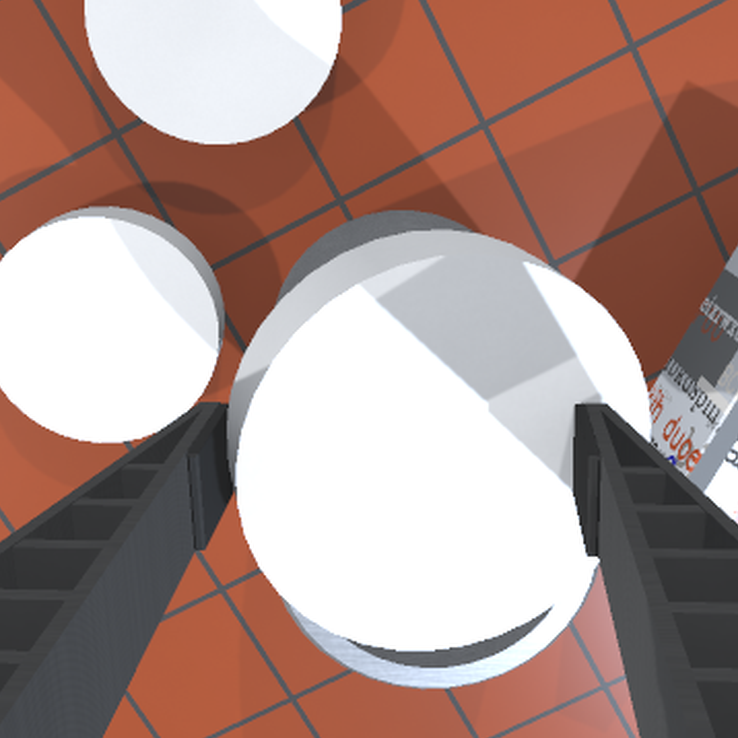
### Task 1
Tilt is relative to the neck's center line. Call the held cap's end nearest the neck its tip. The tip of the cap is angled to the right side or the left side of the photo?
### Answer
It is angled to the left side.
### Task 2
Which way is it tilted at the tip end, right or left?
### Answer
left
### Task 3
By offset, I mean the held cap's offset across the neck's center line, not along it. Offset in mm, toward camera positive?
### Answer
24.6 mm
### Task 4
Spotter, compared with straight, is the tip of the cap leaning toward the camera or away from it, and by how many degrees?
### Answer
Toward the camera, 3°
